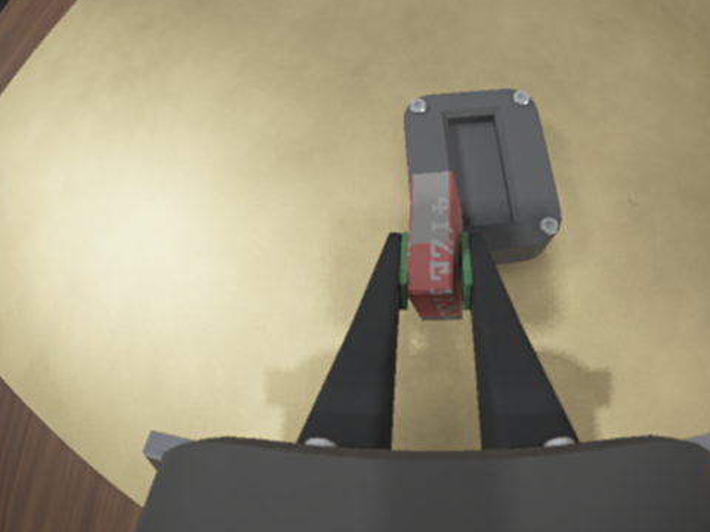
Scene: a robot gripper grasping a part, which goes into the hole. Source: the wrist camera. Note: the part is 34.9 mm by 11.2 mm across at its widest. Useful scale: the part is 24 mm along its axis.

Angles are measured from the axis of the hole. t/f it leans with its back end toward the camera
false
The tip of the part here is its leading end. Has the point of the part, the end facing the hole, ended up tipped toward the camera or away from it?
Toward the camera
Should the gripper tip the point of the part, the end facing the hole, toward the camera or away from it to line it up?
Away from it
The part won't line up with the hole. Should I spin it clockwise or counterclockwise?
Spin it 6° counterclockwise.
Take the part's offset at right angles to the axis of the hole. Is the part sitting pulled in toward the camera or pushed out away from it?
Pulled in toward the camera, 37.6 mm.
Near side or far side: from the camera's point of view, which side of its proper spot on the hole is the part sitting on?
Near side
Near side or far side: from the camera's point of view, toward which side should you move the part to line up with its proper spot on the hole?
Far side
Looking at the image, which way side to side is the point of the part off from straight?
Right
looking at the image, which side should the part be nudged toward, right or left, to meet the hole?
right
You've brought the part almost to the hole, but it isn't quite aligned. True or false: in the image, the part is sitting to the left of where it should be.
True
